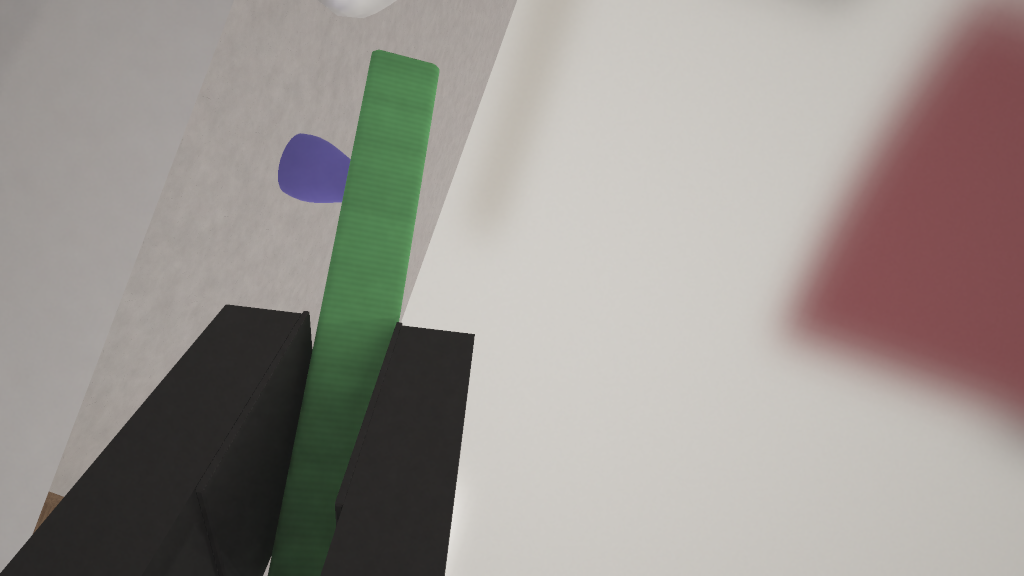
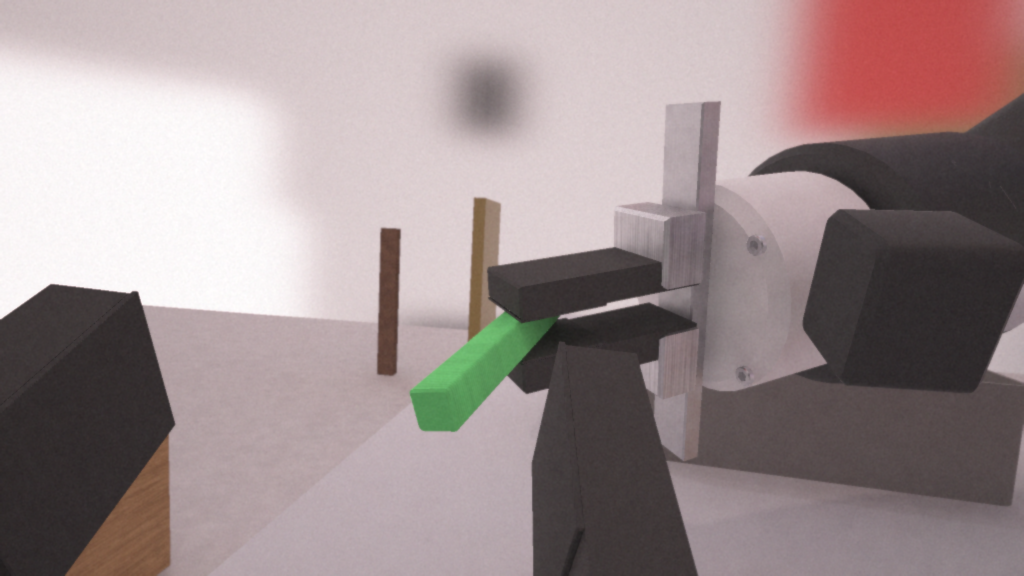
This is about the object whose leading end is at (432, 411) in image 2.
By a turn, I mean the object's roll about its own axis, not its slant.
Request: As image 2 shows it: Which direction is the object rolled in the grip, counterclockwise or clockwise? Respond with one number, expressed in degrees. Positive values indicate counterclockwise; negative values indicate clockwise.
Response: 10
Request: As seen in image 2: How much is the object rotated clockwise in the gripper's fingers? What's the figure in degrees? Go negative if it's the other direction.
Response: -10
